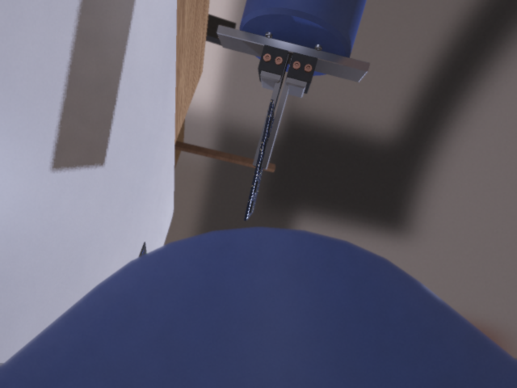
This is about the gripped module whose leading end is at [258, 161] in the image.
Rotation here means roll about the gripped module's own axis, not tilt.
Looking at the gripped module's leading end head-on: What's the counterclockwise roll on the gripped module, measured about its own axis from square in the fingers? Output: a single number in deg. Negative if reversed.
3
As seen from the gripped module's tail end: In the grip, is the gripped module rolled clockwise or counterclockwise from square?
clockwise
